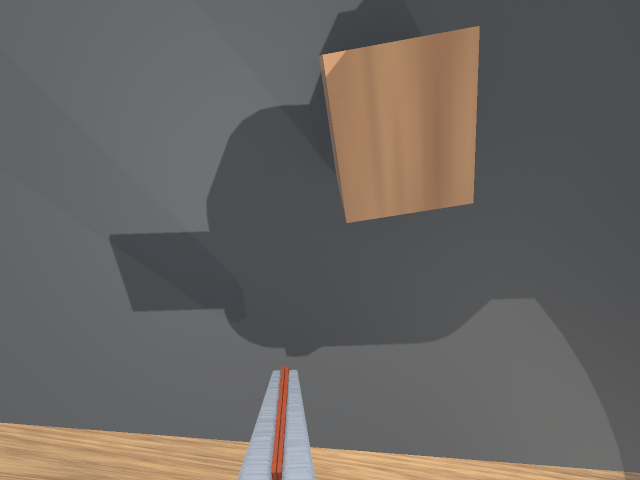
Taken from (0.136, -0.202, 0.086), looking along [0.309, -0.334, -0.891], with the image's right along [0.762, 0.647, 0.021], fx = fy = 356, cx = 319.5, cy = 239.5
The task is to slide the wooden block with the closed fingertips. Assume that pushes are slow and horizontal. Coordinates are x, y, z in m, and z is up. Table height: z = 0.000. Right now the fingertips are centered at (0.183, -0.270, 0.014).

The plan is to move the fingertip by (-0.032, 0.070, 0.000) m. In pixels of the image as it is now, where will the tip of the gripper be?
(379, 105)

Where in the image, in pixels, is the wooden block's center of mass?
(388, 121)

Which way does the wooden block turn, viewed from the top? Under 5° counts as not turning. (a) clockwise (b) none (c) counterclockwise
a

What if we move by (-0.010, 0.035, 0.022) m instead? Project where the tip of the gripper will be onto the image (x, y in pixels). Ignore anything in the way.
(351, 350)

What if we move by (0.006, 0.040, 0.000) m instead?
(402, 306)
